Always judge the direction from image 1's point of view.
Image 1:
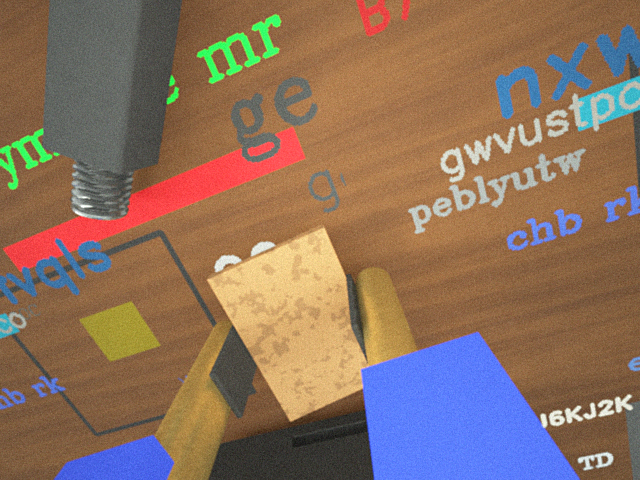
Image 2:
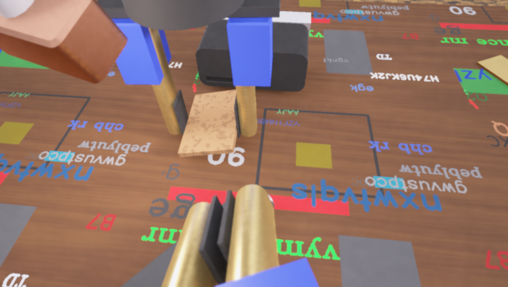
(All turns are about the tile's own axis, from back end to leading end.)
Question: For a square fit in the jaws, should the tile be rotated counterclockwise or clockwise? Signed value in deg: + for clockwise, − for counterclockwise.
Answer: 10

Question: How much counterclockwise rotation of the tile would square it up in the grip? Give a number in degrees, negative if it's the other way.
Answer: -10
